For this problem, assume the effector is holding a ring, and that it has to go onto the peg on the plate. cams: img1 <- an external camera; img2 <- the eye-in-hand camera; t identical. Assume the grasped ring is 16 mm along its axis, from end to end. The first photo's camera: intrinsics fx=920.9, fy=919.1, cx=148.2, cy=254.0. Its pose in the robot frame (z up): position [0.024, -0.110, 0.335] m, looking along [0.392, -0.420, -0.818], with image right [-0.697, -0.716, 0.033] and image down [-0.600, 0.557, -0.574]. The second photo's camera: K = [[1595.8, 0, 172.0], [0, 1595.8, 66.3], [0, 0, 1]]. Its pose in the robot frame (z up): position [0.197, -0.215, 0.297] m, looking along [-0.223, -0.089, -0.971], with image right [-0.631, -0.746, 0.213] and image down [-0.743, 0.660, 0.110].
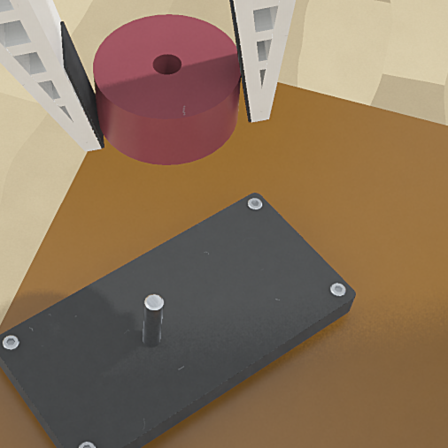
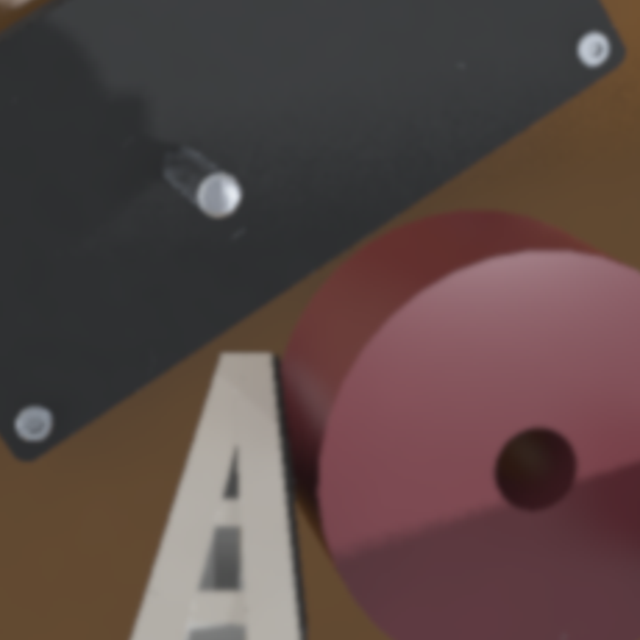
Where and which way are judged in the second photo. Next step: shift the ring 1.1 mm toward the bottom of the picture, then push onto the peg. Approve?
No. That move goes the wrong way. Tilt the ring's tail end 3 deg to the right, pivoting on its leading end. Move the ring 1.1 mm toward the top of the picture. Then slide it straight on.
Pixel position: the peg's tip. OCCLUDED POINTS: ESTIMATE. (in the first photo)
[154, 301]
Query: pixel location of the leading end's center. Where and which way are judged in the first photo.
[167, 112]
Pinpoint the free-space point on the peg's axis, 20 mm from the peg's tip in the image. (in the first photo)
[156, 266]
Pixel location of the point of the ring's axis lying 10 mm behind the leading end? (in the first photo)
[167, 82]
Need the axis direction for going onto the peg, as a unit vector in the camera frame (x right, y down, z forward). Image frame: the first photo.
[-0.03, 0.57, 0.82]
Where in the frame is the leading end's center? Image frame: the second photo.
[466, 403]
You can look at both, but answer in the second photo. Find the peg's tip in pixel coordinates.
[220, 196]
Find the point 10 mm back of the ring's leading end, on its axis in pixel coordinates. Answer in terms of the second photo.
[508, 443]
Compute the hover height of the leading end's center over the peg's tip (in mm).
87.9
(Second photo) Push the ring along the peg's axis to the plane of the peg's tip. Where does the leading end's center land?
[219, 204]
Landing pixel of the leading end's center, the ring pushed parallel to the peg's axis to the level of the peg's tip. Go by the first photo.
[153, 304]
